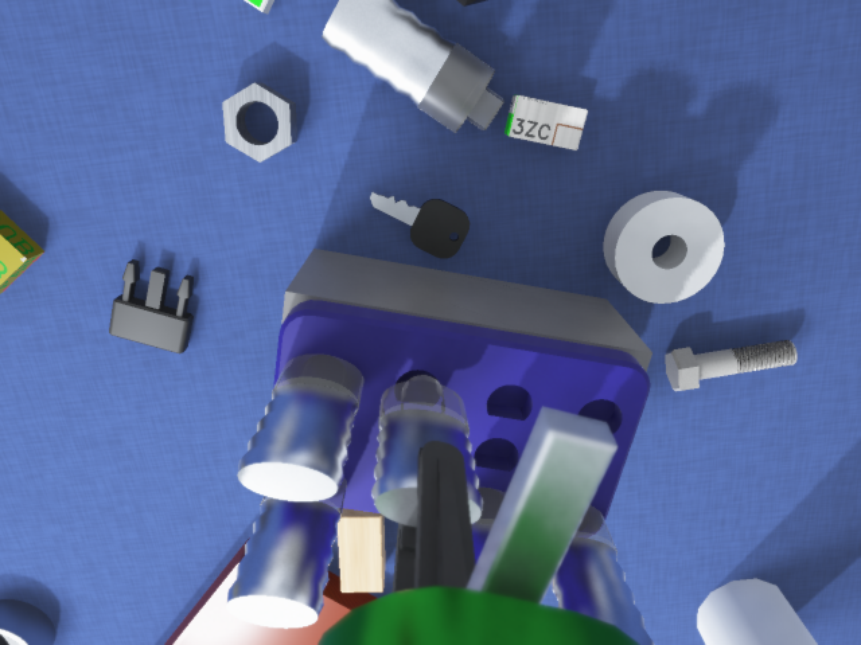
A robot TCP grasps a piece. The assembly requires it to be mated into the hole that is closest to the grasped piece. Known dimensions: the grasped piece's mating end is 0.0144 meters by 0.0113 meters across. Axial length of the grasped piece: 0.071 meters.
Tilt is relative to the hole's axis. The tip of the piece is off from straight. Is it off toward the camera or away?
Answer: away

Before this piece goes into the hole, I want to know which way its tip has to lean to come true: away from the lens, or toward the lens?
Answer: Toward the lens

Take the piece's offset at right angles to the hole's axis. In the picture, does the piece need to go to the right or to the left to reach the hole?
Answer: It needs to go to the left.

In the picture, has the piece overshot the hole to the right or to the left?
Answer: It has overshot to the right.
